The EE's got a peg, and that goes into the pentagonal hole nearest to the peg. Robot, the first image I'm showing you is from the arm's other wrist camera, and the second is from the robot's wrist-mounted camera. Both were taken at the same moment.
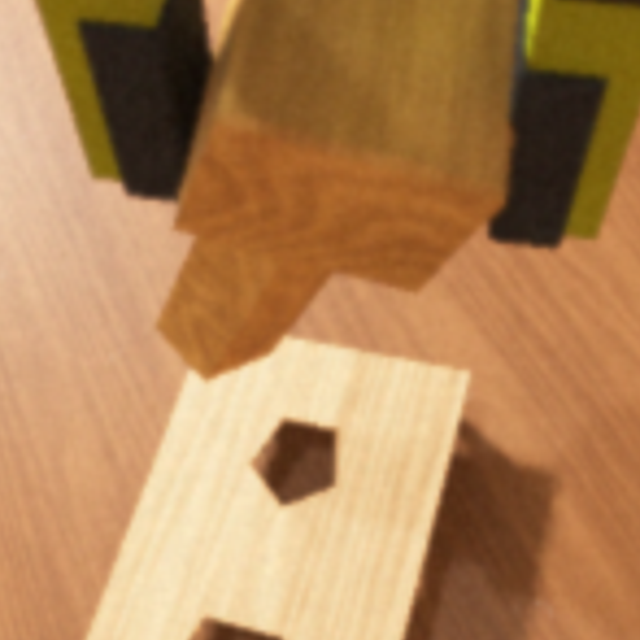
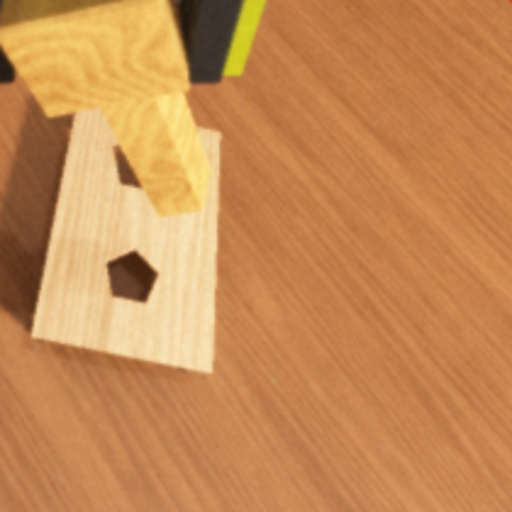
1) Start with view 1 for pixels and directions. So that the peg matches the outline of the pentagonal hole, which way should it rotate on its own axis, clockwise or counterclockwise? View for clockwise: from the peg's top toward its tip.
Clockwise
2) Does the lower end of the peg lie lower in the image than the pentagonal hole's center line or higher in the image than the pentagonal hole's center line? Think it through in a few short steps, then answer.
Tip at (216, 323), pentagonal hole at (298, 460)
Gap along the axis ≈ 76.5 mm
Pushed straight in, it lands at (311, 469)
Its miss has a component of 10.4 px toward the bottom of the picture
Scale that way ≈ 4.09 px/mm
Offset = 10.4 / 4.09 = 2.5 mm
Answer: Lower
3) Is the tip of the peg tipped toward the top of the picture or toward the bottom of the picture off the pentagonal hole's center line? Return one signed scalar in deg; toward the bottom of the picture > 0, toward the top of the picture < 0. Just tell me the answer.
-7
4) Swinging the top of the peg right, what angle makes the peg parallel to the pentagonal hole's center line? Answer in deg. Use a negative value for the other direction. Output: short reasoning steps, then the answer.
Tip at (216, 323)
50 mm back along its center line: (283, 210)
If it were straight, that would be at (117, 169)
The difference has a component of 157.1 px right
At about 6.7 px/mm, that's 157.1 / 6.7 = 23.4 mm
Its top leans asin(23.4 / 50) = 28° that way, so its tip points left
Answer: -28
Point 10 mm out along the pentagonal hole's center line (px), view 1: (288, 445)
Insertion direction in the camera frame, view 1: [0.20, 0.53, 0.82]
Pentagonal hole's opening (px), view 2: (131, 276)
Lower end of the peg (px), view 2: (178, 187)
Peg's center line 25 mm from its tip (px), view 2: (159, 145)
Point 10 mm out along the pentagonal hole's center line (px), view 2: (137, 267)
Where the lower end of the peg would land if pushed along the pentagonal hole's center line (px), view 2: (122, 270)
